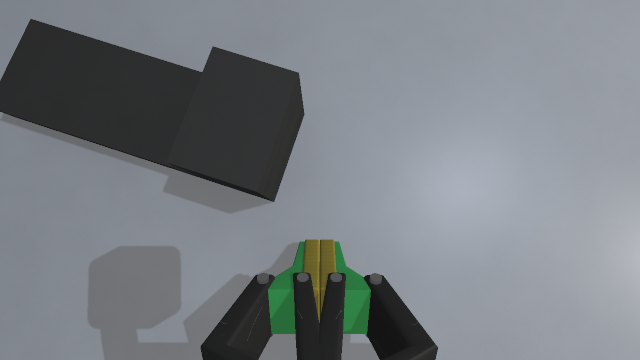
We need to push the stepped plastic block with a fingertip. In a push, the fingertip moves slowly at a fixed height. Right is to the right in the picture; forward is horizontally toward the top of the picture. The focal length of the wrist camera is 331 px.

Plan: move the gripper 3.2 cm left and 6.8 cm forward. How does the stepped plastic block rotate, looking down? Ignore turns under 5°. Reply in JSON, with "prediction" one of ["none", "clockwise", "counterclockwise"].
{"prediction": "counterclockwise"}

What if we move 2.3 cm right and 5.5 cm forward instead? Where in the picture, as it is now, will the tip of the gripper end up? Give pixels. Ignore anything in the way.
(365, 147)

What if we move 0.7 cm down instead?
(319, 260)

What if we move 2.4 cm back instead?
(319, 314)

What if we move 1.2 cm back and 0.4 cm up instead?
(319, 289)

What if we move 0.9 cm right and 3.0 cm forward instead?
(338, 198)
